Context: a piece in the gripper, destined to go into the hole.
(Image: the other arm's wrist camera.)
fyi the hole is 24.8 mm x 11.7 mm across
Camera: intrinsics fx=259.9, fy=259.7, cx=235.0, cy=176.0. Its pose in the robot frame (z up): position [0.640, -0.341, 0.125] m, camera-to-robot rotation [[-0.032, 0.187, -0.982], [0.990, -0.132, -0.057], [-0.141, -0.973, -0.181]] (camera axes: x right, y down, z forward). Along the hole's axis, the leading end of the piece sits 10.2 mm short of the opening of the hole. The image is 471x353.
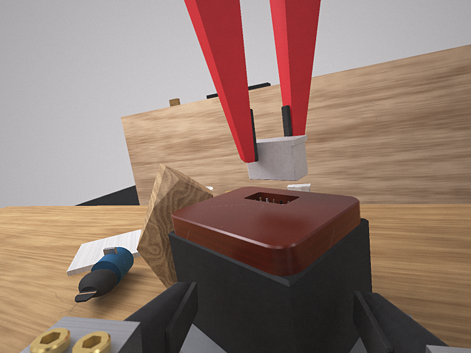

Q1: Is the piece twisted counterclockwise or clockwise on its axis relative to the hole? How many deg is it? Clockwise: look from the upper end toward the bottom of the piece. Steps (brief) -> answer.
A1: Across its bottom, its midline runs from (255, 176) to (303, 177)
Matched to the hole, that would run from (257, 175) to (301, 178)
So it's rolled about 7° counterclockwise
Answer: counterclockwise, 7°
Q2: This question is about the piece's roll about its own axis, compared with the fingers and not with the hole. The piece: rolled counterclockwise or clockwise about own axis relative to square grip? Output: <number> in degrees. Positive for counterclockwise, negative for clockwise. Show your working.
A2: Across its bottom, its midline runs from (255, 176) to (303, 177)
Square in the fingers, that would run from (264, 172) to (293, 181)
So it's rolled about 28° counterclockwise
Answer: 28
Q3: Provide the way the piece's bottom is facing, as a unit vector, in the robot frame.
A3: [-0.04, 0.03, -1.00]
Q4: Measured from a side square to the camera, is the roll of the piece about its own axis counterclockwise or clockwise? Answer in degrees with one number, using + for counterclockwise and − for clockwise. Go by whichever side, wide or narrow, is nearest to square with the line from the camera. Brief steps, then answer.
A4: Across its bottom, its midline runs from (255, 176) to (303, 177)
Square to the camera, that would run from (250, 180) to (305, 172)
So it's rolled about 33° clockwise
Answer: -33
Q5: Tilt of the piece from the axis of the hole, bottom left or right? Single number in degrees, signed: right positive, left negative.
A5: 1
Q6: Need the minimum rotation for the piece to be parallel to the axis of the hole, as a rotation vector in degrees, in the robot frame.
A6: [-1, -3, 0]
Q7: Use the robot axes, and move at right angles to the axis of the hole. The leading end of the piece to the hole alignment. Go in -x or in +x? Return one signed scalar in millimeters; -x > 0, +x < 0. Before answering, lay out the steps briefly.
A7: Move right ≈ -4.3 mm, along [0.09, 1.00, 0.00]
Move away from the camera ≈ 4.0 mm, along [-1.00, 0.09, 0.00]
x: -4.3 × 0.09 + 4.0 × -1.0 = -4.4 mm
Answer: 4.4
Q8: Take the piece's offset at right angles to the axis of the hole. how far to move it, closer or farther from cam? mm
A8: farther, 4.0 mm
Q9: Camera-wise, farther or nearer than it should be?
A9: Nearer
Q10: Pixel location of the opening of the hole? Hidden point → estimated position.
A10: (270, 197)
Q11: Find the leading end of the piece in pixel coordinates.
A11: (277, 176)
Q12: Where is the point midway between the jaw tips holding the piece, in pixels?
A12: (272, 158)
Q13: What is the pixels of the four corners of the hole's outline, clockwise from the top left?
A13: (242, 198), (259, 191), (300, 196), (284, 204)
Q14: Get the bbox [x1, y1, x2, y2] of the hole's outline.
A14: [242, 191, 300, 204]
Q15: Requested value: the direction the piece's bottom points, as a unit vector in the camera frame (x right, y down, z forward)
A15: [0.17, 0.96, 0.22]
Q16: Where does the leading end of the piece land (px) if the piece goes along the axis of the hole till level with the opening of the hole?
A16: (280, 199)
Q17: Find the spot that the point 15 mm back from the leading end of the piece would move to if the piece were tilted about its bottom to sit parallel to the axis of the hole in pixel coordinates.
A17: (273, 142)
